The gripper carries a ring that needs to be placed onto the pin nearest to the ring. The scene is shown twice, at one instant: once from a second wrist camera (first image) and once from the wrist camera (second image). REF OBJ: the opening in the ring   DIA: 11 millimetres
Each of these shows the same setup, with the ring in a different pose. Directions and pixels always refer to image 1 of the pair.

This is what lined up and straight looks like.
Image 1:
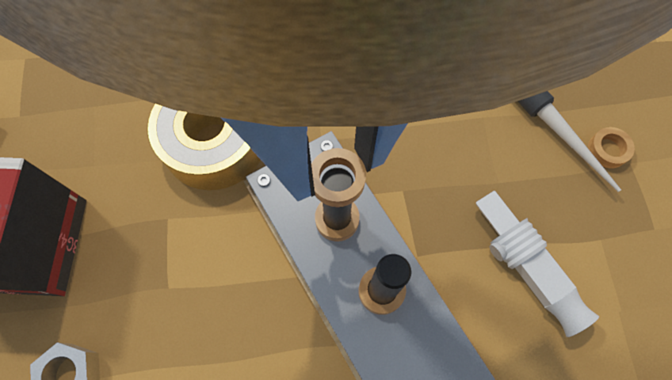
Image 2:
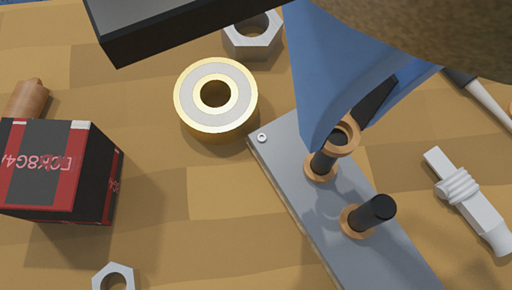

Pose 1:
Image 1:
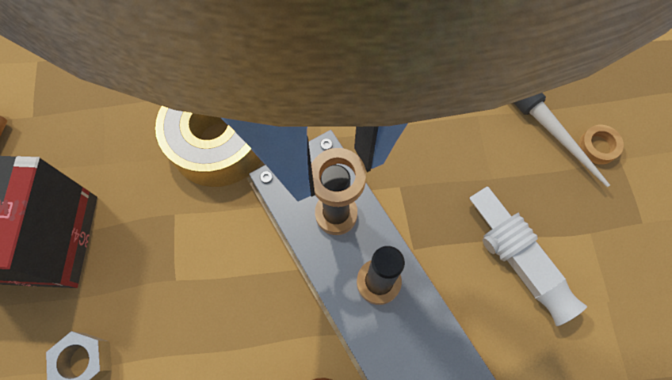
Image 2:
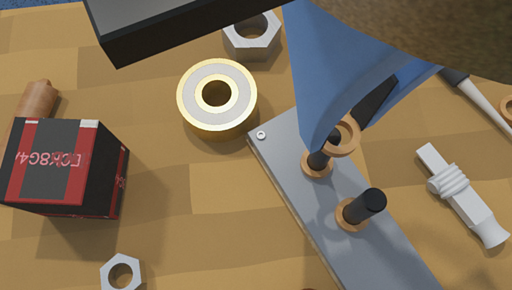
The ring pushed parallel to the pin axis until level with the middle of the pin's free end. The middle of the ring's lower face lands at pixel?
[338, 189]
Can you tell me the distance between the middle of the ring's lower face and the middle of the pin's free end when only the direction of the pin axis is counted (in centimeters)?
0.86

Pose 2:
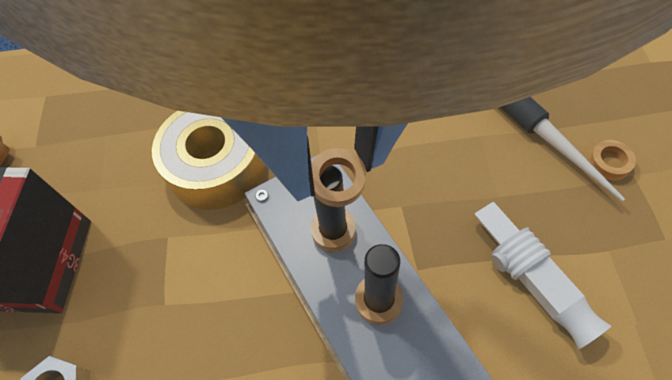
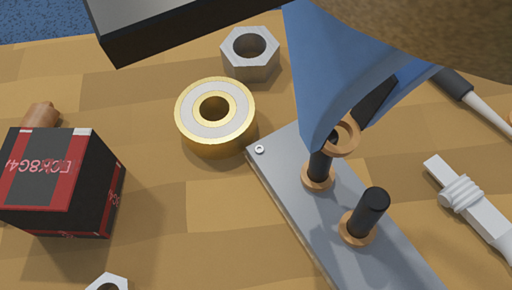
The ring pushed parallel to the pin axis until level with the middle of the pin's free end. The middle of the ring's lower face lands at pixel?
[337, 183]
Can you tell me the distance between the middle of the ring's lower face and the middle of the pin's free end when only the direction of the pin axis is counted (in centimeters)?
0.15

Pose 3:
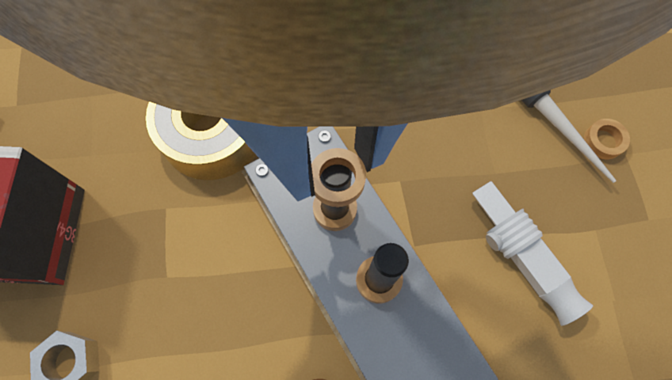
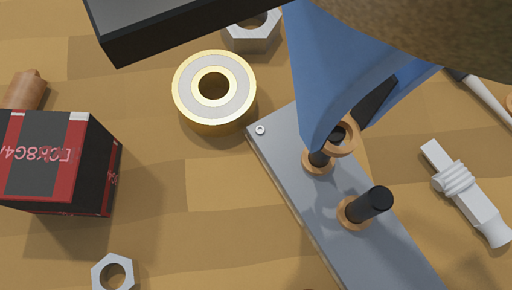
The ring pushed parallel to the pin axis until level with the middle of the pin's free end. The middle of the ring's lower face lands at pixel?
[337, 181]
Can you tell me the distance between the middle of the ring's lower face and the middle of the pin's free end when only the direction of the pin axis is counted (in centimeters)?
0.07

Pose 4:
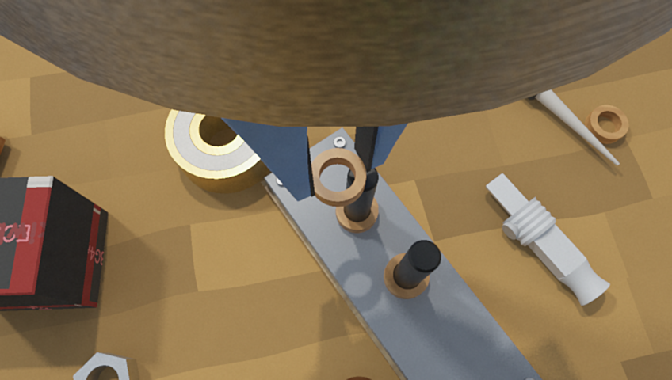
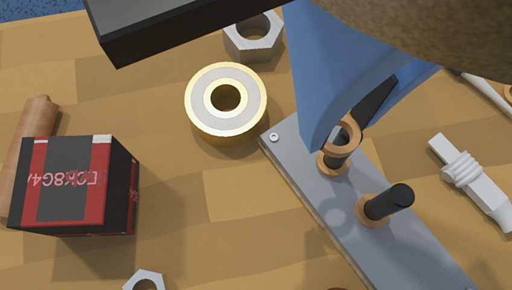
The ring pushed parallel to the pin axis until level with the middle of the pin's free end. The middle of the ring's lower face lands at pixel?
[337, 188]
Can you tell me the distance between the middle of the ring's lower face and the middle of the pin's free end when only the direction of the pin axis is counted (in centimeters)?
0.74
